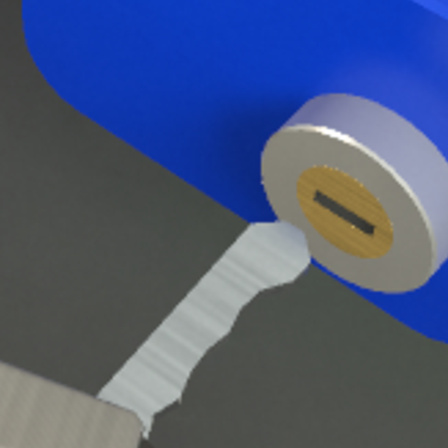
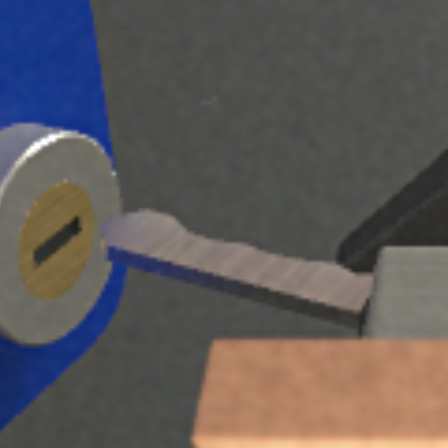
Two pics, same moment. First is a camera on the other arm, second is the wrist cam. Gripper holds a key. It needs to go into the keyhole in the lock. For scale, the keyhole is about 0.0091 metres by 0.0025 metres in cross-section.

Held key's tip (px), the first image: [294, 231]
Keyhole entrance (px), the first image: [343, 213]
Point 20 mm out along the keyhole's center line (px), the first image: [249, 313]
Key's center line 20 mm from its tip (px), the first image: [196, 342]
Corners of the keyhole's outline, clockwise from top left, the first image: [315, 188], [375, 226], [372, 237], [313, 200]
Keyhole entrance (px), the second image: [57, 241]
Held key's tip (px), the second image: [107, 229]
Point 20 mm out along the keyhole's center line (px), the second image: [191, 278]
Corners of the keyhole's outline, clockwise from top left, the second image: [32, 251], [78, 214], [81, 231], [35, 268]
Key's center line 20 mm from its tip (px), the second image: [258, 268]
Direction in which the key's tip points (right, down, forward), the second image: [-0.92, -0.24, 0.33]
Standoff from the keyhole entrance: 9.7 mm
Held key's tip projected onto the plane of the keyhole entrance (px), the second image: [43, 212]
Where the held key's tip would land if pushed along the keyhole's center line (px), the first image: [339, 183]

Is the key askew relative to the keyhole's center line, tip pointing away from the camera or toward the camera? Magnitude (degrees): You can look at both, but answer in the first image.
Toward, 1°

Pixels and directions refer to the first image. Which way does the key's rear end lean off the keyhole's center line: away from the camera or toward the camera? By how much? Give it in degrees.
Away, 1°

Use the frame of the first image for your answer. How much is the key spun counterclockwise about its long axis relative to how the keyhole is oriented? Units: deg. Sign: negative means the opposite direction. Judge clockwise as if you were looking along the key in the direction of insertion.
-2

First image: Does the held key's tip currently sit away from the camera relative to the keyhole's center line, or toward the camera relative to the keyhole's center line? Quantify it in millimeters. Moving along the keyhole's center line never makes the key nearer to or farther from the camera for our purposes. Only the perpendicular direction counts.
Toward, 4.1 mm

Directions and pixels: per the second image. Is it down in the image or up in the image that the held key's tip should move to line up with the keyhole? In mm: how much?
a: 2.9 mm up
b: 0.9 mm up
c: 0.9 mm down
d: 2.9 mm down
d

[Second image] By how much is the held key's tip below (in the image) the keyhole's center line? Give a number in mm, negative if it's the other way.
-2.9
